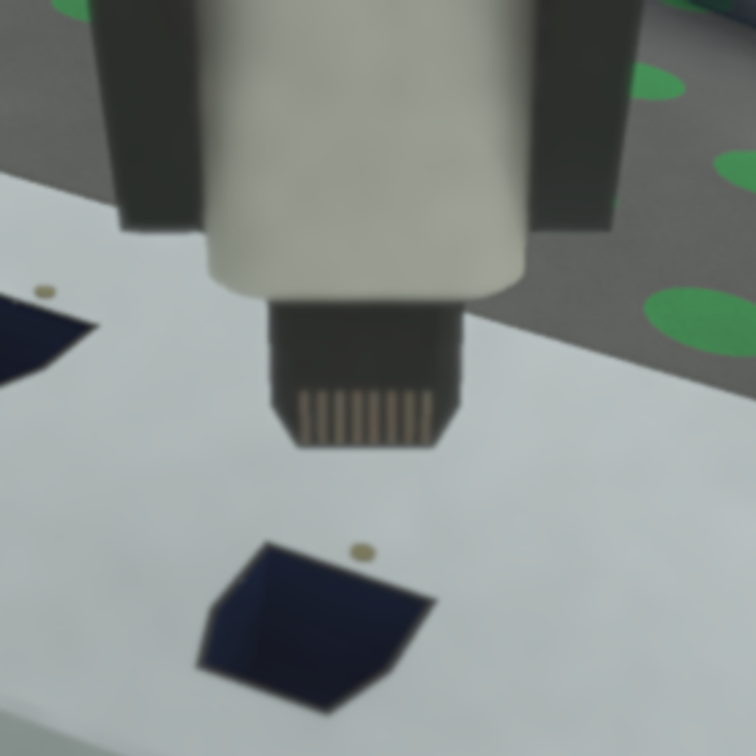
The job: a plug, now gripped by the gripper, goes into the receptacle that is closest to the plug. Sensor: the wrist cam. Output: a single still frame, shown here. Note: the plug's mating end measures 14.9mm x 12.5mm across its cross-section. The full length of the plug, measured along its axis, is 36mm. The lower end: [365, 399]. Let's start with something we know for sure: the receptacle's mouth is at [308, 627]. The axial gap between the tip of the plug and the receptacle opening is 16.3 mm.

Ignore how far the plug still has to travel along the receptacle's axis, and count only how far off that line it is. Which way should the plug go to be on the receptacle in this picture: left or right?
left
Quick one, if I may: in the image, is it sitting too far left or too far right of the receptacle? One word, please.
right
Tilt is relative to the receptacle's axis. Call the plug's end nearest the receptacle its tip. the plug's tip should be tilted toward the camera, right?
no
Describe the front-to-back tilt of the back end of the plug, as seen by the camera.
Leaning away from the camera
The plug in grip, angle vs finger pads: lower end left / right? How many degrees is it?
0°
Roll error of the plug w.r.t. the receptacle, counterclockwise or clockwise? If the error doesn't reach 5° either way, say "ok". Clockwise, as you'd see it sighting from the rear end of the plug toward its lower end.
Counterclockwise
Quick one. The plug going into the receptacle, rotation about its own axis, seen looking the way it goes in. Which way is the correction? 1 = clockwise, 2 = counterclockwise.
1
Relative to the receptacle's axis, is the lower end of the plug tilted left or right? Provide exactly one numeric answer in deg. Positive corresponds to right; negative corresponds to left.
8
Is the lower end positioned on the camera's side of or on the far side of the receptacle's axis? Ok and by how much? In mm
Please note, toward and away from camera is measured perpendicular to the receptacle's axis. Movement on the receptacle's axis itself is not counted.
4.2 mm to the far side
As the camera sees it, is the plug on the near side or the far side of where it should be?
the far side
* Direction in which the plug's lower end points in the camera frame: [0.00, 0.83, 0.55]
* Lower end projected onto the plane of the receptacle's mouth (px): [335, 596]
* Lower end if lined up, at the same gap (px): [336, 428]
